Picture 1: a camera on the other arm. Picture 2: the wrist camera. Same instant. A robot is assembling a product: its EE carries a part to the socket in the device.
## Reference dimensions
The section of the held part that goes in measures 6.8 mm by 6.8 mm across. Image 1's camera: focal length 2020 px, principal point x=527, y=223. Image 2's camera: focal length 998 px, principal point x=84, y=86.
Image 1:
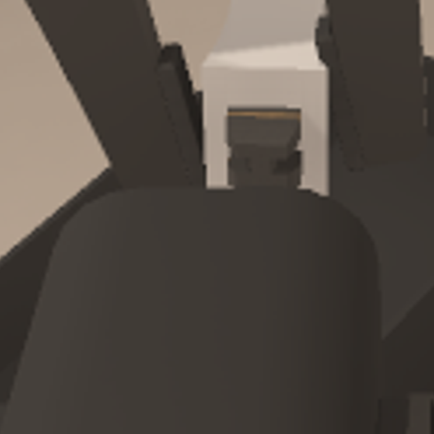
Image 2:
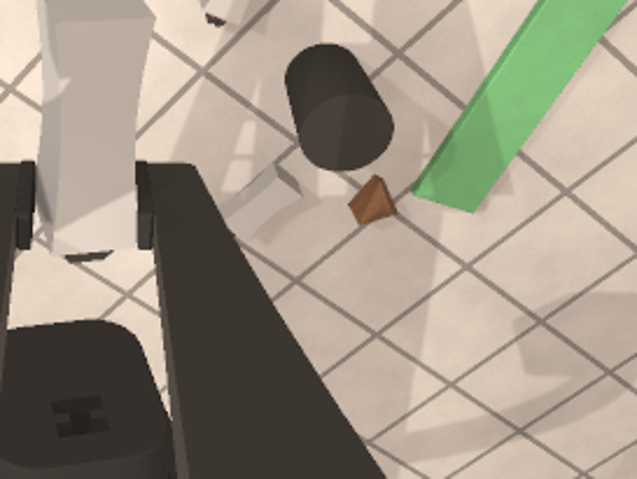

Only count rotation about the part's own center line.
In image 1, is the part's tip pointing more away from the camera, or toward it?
toward

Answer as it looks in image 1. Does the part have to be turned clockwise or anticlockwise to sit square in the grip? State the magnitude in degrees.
12.4° anticlockwise

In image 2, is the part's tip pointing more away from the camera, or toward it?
away
